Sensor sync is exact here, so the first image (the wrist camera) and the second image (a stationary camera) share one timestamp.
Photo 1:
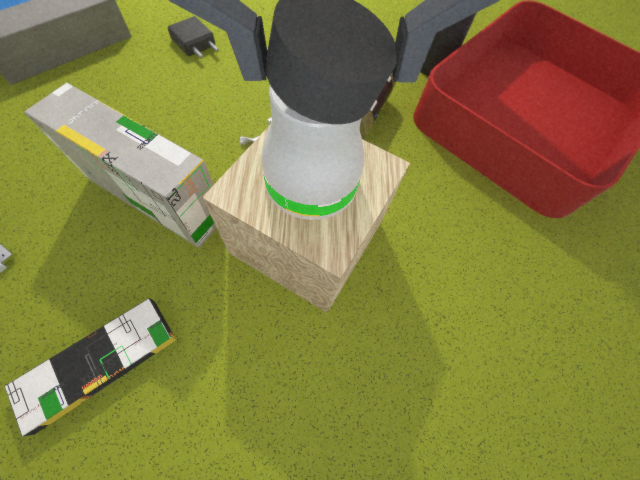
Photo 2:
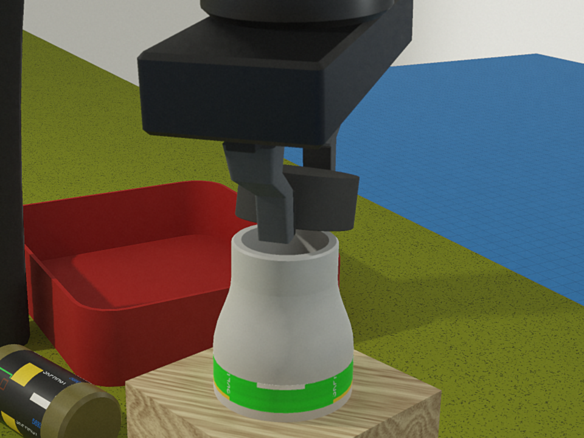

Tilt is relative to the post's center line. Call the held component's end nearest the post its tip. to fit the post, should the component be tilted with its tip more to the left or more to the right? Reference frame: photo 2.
right
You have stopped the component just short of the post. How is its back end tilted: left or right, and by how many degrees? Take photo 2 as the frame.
Right, 5°
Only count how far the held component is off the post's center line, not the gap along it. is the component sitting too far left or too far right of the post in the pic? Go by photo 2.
too far right
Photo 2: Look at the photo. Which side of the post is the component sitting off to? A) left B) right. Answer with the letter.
B
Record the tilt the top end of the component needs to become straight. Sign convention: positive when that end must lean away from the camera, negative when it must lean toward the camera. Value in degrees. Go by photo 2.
-12°
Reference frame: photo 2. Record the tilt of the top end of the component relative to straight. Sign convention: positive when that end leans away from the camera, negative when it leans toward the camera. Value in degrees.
12°
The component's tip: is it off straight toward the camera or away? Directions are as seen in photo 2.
Toward, by 12°.
